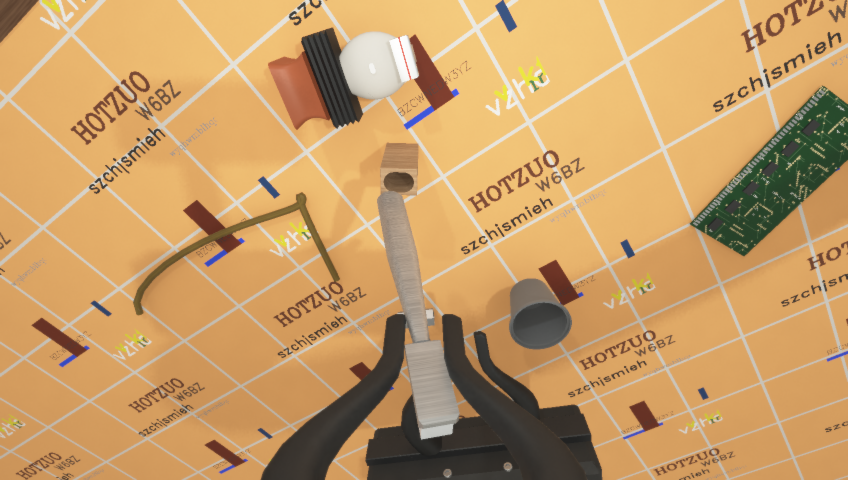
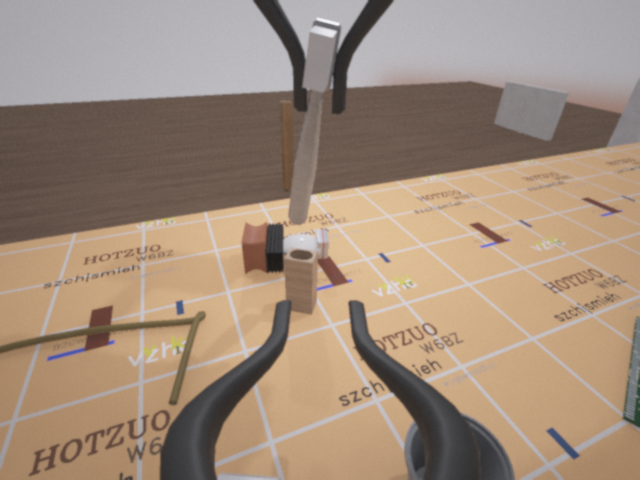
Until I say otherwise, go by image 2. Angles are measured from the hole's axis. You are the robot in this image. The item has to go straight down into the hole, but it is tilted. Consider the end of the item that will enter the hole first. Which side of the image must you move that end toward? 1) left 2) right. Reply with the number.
2

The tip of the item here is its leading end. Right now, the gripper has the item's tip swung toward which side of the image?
Left

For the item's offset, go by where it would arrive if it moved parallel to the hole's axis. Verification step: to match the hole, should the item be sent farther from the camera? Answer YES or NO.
NO

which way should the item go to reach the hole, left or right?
right

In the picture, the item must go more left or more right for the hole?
More right

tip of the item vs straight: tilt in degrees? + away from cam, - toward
+13°
